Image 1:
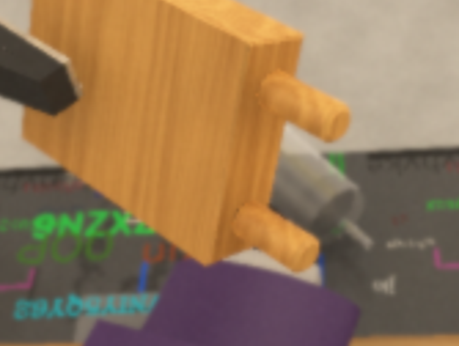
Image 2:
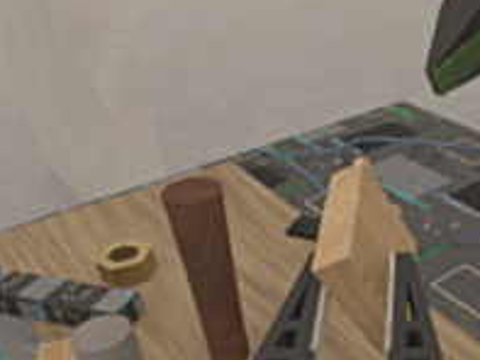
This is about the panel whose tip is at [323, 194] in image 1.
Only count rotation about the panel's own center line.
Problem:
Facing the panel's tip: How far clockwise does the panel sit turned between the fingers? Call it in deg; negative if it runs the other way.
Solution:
+27
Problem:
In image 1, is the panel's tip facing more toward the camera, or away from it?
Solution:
toward
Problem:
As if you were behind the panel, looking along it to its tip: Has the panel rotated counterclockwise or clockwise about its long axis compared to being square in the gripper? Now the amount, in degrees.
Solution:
27 deg counterclockwise
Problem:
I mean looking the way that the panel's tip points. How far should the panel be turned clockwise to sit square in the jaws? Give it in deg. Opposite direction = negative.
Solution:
+27
